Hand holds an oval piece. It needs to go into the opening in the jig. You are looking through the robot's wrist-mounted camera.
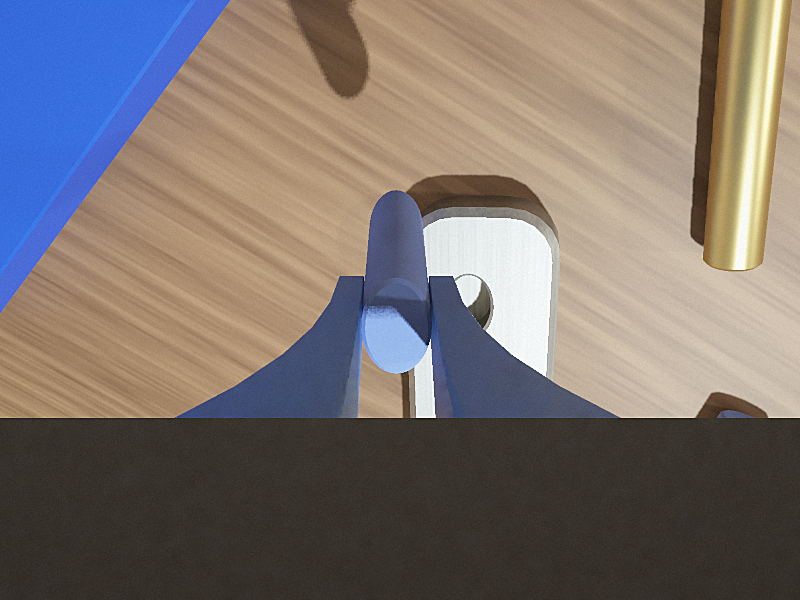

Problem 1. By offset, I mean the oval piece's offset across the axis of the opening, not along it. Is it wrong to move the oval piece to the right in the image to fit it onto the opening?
No

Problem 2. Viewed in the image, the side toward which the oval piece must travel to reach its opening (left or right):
Right

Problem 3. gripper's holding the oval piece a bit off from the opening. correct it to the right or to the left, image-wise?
to the right

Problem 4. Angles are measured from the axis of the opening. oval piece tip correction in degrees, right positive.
9.9

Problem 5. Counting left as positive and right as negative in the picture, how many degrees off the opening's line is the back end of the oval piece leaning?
-9.9°

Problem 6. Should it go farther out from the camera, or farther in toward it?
Farther out from the camera, 21.8 mm.

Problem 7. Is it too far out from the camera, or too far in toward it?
Too far in toward the camera, 21.8 mm.

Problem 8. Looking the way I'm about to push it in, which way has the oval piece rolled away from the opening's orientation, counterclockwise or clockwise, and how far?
Clockwise, 2.5°.
